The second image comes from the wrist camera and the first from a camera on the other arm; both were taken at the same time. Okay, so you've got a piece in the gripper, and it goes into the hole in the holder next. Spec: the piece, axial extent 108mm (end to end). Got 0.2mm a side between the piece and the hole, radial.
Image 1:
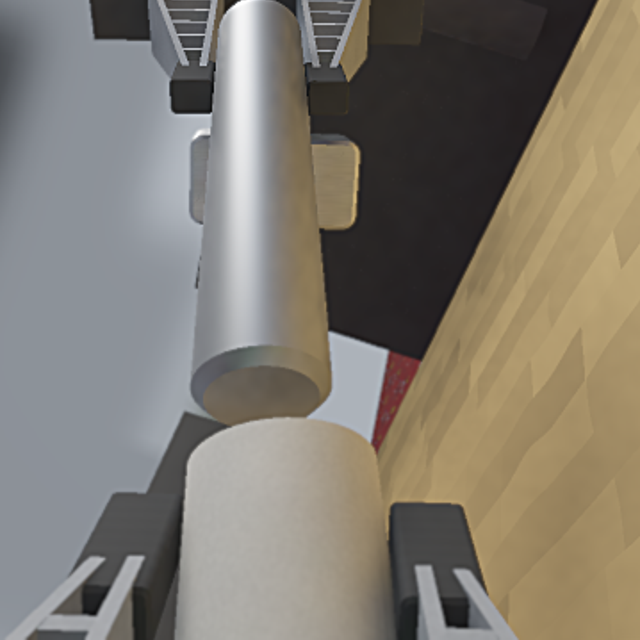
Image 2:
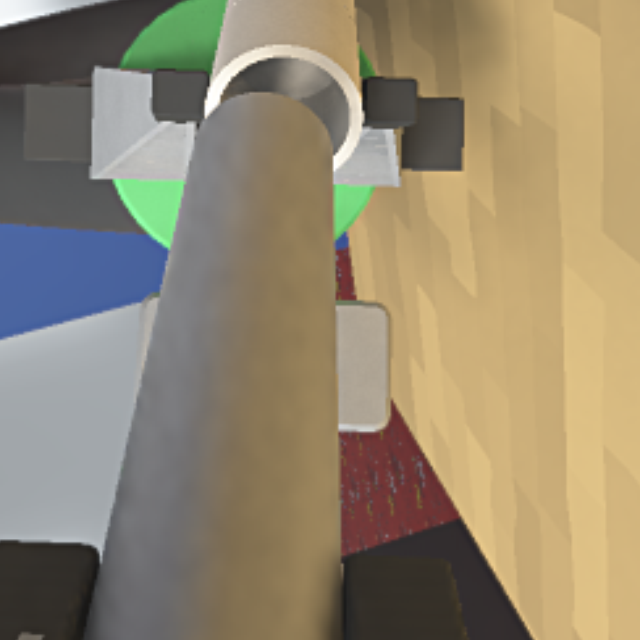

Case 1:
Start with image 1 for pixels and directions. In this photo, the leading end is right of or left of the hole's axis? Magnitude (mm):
2.7 mm left
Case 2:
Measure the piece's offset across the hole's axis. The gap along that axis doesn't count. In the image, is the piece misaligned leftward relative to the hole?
Yes
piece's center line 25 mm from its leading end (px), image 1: [261, 273]
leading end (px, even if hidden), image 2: [263, 149]
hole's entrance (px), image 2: [283, 118]
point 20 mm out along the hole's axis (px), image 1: [279, 347]
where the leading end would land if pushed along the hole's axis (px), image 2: [266, 116]
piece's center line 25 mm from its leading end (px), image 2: [254, 242]
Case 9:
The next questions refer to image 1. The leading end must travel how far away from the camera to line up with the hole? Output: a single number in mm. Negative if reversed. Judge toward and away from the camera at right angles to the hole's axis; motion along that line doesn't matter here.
-0.2
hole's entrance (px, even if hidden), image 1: [282, 467]
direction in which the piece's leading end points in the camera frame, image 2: [0.01, -0.50, 0.87]
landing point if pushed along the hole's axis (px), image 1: [262, 469]
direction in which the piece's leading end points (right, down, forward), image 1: [0.08, 0.69, -0.72]
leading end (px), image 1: [262, 399]
